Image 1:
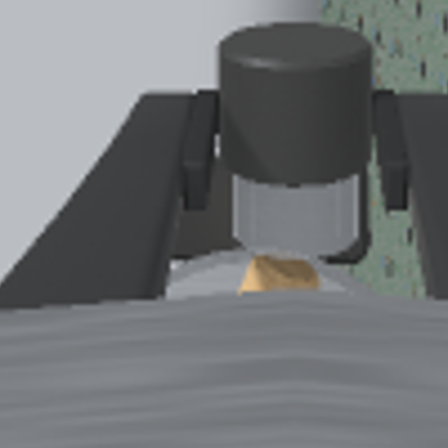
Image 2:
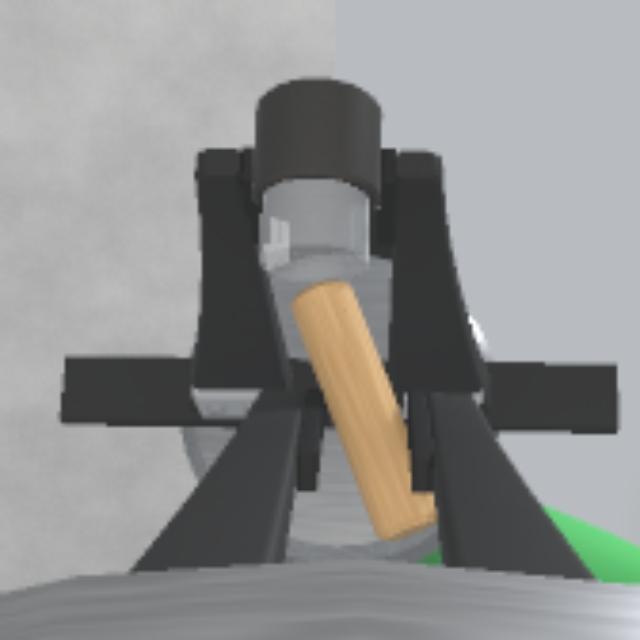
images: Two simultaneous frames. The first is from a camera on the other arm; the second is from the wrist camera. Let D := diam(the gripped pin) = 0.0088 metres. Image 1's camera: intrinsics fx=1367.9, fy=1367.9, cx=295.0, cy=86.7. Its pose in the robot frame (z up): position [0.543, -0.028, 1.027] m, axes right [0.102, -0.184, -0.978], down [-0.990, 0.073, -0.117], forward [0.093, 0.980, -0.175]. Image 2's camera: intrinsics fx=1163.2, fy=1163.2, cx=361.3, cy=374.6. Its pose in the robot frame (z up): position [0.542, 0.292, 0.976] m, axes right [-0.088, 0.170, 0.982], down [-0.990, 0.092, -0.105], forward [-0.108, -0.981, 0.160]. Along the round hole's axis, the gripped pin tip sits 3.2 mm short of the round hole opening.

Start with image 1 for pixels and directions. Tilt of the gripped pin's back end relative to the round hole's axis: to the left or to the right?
Left
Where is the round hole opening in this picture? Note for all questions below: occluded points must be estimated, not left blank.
(295, 234)
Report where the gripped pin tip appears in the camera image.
(289, 265)
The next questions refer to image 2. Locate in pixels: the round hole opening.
(314, 265)
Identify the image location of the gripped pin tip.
(318, 291)
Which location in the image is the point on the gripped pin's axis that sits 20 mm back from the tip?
(369, 424)
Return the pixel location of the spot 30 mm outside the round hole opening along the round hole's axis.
(306, 481)
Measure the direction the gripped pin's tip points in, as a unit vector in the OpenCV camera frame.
[-0.35, -0.90, 0.27]
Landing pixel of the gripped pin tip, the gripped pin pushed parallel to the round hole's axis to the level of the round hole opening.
(319, 269)
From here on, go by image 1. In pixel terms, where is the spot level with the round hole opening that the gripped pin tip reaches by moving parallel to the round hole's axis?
(289, 240)
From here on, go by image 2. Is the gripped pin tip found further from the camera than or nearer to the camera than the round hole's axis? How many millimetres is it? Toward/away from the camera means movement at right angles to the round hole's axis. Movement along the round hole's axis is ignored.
1.6 mm further
